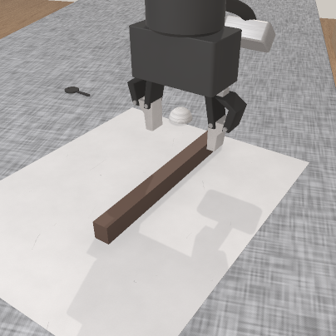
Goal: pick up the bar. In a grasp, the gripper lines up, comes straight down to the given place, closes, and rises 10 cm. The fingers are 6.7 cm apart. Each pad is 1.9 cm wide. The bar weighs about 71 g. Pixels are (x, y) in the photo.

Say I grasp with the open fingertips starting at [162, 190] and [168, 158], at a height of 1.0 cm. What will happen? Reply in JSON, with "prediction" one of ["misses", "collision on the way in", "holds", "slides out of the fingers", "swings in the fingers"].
{"prediction": "collision on the way in"}
